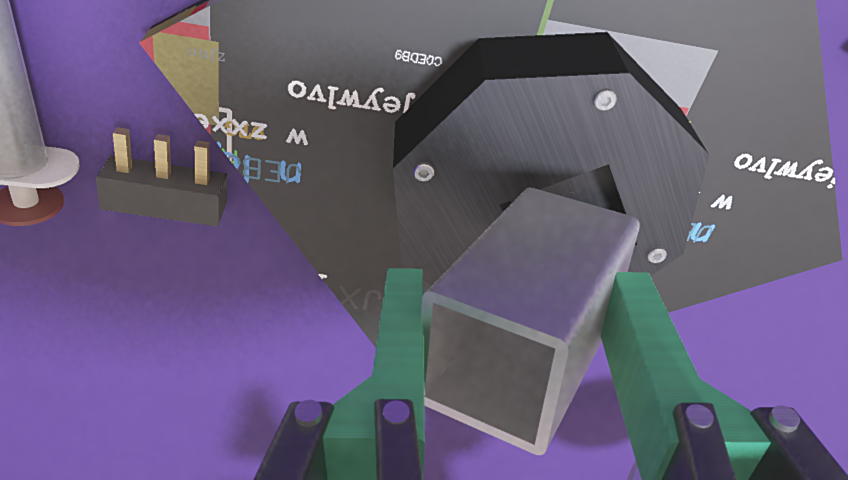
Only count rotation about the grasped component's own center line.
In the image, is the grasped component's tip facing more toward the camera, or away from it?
Away
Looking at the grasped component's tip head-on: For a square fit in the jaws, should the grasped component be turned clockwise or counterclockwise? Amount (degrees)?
Clockwise, 2°
